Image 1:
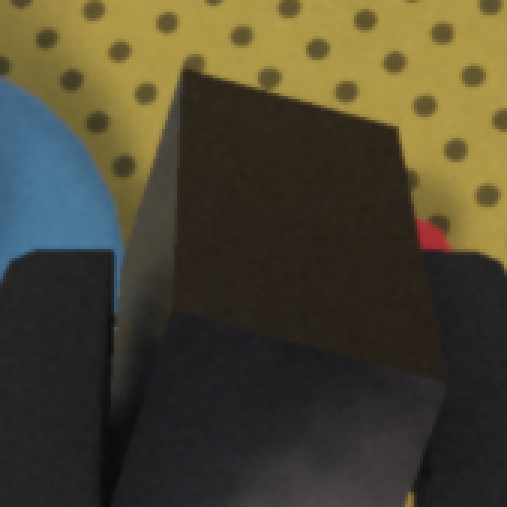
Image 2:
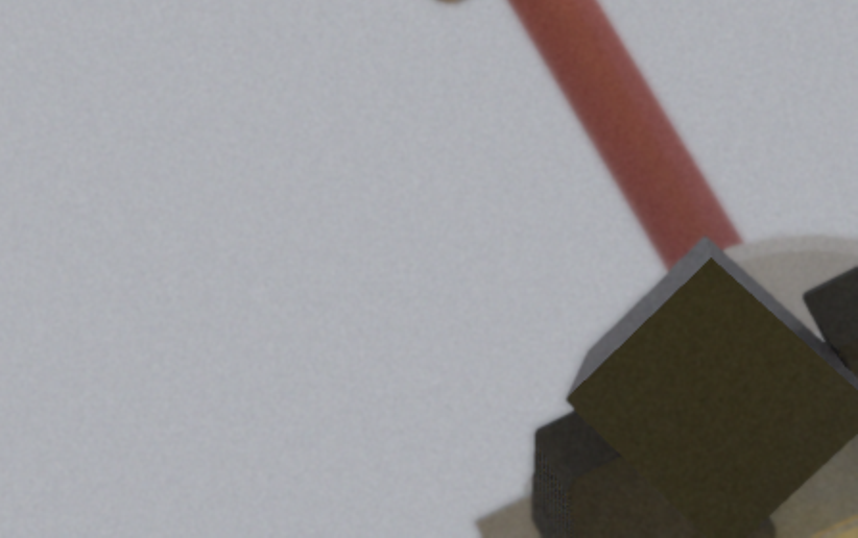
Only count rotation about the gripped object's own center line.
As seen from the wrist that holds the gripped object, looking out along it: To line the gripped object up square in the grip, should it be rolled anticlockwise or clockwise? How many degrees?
16° anticlockwise
